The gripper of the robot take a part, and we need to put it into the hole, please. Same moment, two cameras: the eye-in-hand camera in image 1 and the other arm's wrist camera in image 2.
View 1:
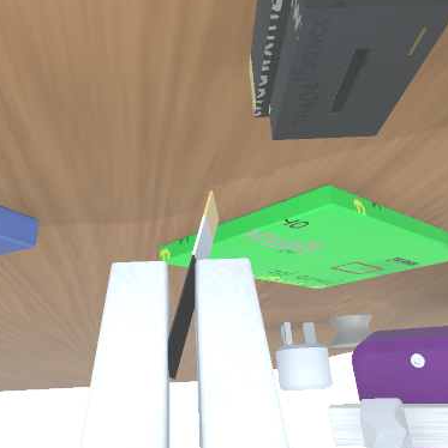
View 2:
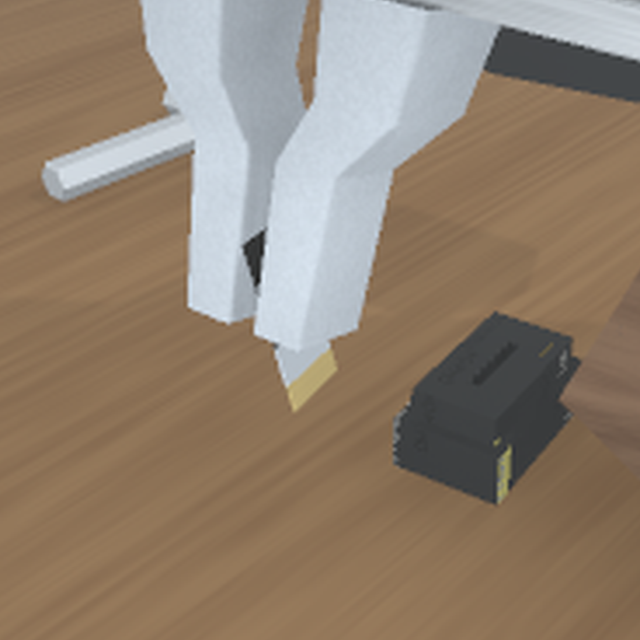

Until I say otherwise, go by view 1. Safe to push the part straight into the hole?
Not yet. Tilt the part's rear end 17° right and 3° farther from the camera, pivoting on its leading end. Twist it 6° clockwise, as seen from its rear end. Shift the part 19.8 mm right and 23.8 mm closer to the camera. Then push it straight in.
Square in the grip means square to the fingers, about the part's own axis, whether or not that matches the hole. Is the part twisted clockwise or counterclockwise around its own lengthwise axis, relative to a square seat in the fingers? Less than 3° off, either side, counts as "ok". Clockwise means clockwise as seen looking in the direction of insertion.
Counterclockwise
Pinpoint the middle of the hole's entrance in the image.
[348, 85]
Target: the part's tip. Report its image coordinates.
[214, 206]
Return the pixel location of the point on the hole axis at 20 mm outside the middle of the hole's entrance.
[383, 253]
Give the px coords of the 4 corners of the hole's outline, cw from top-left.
[356, 50], [371, 50], [340, 114], [329, 114]
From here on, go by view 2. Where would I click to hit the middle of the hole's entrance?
[495, 362]
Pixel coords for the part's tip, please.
[316, 390]
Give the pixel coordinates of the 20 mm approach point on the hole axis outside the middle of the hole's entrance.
[502, 252]
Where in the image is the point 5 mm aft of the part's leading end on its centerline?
[306, 360]
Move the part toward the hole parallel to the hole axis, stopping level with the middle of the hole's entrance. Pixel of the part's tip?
[316, 415]
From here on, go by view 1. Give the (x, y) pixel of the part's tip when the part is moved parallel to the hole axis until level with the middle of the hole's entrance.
[213, 179]
